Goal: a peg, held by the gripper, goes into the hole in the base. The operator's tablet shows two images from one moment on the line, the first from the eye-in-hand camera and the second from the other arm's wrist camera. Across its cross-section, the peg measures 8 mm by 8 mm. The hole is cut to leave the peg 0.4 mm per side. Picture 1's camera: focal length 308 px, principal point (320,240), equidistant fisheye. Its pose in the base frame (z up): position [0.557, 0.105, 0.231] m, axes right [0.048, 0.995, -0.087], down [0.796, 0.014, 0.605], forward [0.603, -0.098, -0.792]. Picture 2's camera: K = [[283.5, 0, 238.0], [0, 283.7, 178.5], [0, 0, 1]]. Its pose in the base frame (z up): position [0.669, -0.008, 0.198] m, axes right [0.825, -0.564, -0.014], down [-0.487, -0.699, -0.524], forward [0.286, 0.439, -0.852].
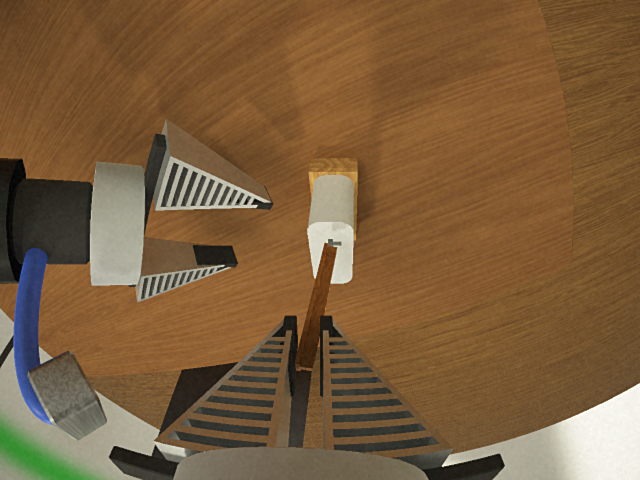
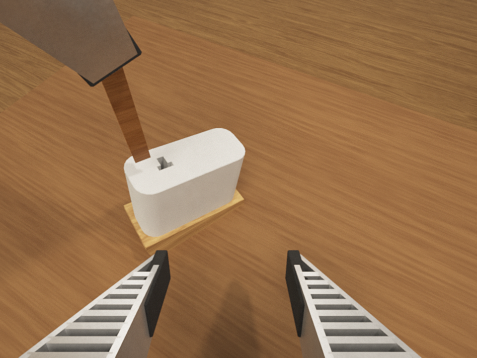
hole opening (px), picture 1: (334,243)
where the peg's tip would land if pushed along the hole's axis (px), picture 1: (331,231)
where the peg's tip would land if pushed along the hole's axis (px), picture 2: (143,172)
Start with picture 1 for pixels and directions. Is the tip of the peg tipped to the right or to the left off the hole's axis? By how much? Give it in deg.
right, 6 degrees
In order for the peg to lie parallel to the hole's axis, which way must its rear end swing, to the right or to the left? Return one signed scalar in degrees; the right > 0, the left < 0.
+6
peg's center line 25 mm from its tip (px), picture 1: (324,277)
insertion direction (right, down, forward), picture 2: [-0.16, 0.62, 0.77]
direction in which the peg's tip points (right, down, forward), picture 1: [0.17, -0.65, 0.74]
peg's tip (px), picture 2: (140,154)
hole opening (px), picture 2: (163,162)
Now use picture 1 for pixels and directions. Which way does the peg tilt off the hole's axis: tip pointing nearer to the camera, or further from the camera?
further
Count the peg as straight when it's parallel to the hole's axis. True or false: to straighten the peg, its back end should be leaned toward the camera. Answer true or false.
false
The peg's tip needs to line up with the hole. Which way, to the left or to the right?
right
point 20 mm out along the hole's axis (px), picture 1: (333,267)
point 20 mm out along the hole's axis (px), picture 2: (161,136)
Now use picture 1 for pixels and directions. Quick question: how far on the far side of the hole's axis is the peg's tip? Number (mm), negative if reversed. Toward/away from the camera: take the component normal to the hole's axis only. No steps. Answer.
-12.4
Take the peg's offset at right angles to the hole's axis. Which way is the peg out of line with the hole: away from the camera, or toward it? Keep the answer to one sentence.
It is out of line toward the camera.
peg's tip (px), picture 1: (330,247)
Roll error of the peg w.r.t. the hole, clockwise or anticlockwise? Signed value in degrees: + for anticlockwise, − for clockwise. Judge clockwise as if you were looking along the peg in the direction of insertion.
-4
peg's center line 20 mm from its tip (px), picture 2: (131,129)
